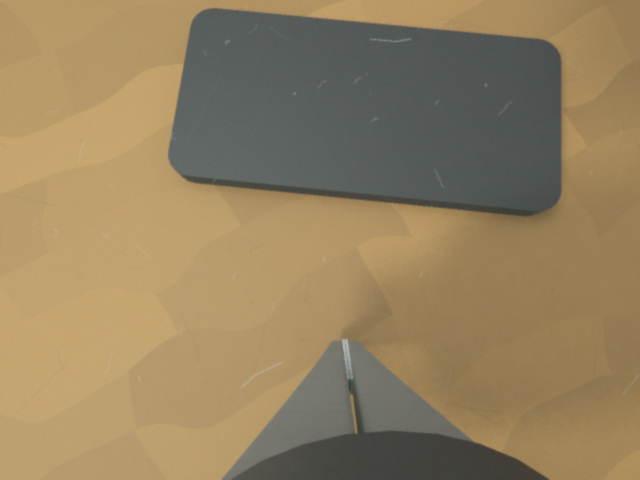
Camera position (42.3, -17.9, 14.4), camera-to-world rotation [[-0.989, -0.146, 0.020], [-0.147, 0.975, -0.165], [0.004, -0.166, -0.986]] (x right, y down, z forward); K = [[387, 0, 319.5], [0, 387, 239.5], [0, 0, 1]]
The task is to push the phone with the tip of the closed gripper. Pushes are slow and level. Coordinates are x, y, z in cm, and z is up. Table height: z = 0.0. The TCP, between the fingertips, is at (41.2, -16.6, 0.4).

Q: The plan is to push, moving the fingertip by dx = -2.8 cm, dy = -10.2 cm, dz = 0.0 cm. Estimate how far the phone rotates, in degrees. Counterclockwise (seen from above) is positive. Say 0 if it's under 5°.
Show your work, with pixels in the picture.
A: The push goes from (344, 346) to (450, 90).
In the picture, it goes mostly up.
The center of mass is at (367, 110).
The push's line passes right of the center of mass.
Pushing up, right of the center of mass, turns it counterclockwise.
Answer: 33
